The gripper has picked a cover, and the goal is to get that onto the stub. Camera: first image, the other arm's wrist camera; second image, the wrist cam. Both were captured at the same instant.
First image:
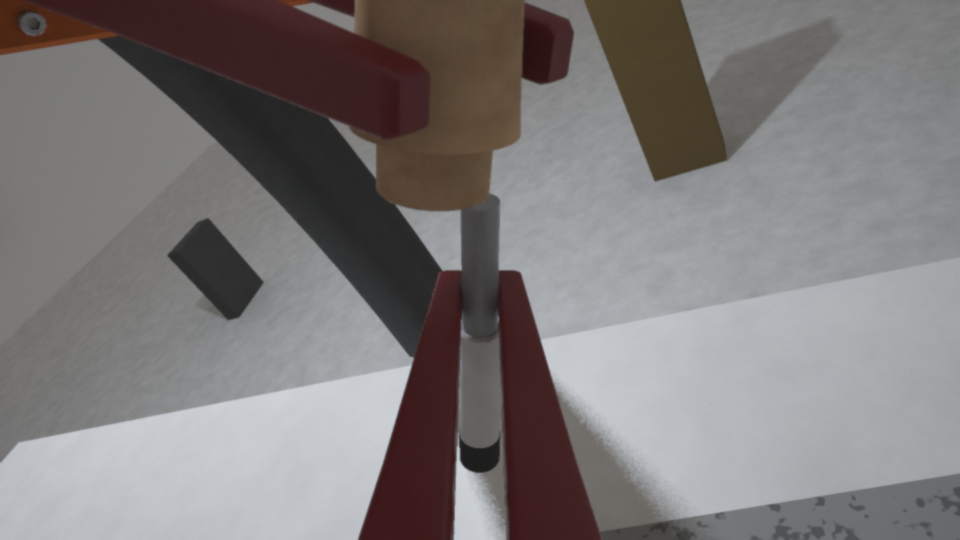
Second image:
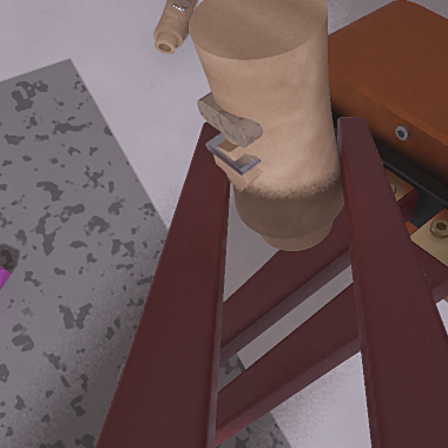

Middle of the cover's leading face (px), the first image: (433, 190)
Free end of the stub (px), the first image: (480, 201)
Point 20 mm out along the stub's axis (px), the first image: (480, 107)
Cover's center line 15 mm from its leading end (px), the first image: (437, 79)
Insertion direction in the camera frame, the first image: [0.00, 0.84, 0.55]
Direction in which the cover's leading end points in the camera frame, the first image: [-0.07, 0.88, 0.47]
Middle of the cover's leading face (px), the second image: (295, 221)
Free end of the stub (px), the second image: (138, 374)
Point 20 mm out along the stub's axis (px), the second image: (121, 320)
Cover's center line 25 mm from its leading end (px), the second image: (280, 136)
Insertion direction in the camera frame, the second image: [0.01, 0.73, 0.68]
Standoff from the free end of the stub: 0.0216 m
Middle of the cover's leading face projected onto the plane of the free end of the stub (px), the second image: (296, 282)
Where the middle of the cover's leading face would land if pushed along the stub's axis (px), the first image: (438, 314)
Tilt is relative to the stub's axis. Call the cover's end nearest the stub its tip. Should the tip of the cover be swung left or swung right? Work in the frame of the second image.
It should be swung left.
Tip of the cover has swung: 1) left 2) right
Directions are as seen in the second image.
2
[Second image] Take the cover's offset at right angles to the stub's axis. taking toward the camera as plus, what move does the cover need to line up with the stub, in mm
+16.0 mm
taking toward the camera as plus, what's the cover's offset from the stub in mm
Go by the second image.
-16.0 mm
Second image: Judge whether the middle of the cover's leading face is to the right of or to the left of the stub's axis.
Right
